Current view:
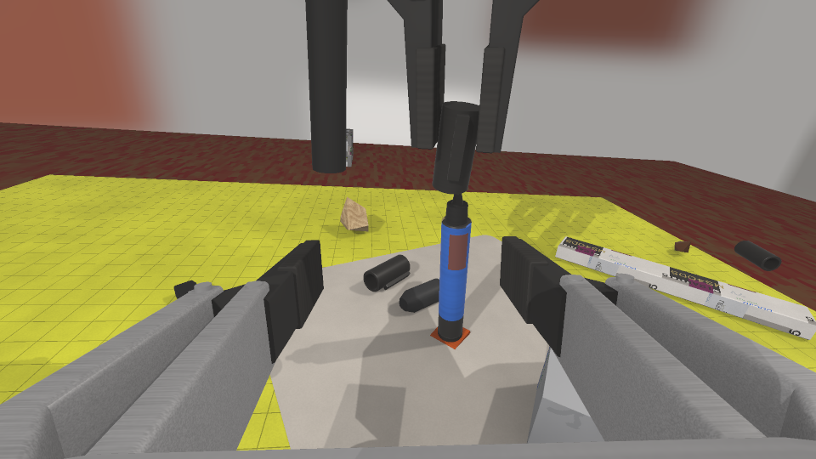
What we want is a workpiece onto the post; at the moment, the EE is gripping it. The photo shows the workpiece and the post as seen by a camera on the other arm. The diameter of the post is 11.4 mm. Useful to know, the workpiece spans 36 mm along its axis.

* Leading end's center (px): x=449, y=186
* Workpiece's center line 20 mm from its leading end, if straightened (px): x=451, y=143
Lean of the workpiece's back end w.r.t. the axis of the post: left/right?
Right
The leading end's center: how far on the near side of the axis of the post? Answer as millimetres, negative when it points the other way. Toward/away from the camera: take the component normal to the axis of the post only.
5.7
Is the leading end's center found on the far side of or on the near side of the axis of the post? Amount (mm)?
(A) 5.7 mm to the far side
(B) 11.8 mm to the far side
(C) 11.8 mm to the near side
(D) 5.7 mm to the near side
D
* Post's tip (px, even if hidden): x=458, y=192
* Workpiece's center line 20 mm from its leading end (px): x=456, y=143
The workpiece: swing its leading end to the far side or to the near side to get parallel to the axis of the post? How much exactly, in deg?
Near side, 1°
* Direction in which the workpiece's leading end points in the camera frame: [-0.08, 0.84, 0.54]
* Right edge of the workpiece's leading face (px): x=467, y=188
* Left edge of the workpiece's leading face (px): x=432, y=184
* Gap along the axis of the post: 5.5 mm
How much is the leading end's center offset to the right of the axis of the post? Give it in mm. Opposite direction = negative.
-4.0
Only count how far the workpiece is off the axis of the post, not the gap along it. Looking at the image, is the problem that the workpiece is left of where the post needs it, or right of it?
It's left of it.
